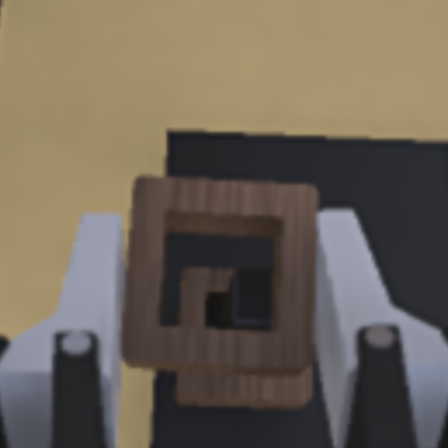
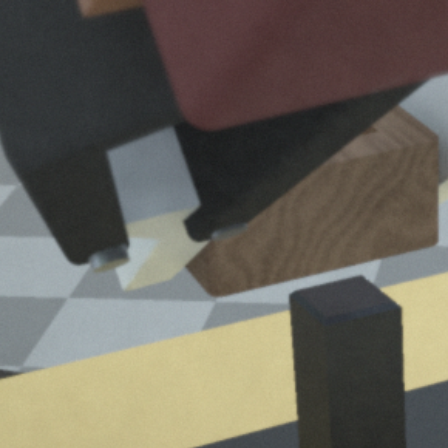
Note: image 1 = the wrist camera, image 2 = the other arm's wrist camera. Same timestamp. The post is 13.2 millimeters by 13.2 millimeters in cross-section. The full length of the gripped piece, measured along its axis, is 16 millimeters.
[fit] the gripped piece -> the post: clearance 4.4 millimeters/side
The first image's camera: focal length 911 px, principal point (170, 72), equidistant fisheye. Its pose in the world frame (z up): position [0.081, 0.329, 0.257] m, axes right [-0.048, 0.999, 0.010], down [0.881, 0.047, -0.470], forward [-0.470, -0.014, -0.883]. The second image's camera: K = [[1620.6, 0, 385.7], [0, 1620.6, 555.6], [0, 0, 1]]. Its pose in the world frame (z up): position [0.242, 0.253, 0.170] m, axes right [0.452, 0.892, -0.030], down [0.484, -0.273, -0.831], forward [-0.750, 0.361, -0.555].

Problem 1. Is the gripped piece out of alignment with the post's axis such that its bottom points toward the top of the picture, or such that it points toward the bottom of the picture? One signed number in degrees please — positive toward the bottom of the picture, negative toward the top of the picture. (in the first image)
-3
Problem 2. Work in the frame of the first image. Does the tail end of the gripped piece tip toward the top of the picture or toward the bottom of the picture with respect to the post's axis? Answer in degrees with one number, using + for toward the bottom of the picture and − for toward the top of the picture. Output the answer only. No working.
3
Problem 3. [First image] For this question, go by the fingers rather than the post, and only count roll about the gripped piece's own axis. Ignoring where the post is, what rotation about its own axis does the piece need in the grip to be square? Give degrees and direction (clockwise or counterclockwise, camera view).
4° counterclockwise
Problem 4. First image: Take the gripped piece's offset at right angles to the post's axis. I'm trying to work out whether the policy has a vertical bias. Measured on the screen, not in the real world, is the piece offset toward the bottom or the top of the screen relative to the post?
Bottom
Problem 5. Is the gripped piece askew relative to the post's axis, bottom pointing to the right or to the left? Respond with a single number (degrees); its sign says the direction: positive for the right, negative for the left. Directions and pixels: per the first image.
1
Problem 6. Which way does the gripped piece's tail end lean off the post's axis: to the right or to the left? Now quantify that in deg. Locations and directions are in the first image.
Left, 1°
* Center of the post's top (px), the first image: (263, 294)
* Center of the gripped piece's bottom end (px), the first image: (218, 287)
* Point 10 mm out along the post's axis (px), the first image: (268, 283)
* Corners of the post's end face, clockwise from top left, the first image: (238, 268), (290, 270), (289, 321), (236, 319)
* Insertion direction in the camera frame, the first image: [-0.01, 0.47, 0.88]
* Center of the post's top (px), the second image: (344, 295)
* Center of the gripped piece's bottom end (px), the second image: (281, 223)
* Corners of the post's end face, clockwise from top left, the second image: (295, 290), (361, 274), (394, 301), (326, 317)
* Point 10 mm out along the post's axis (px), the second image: (341, 234)
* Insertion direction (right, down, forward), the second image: [0.03, 0.83, 0.55]
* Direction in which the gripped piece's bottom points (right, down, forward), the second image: [0.02, 0.80, 0.60]
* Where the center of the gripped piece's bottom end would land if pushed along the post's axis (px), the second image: (288, 317)
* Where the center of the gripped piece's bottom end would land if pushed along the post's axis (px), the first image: (214, 304)
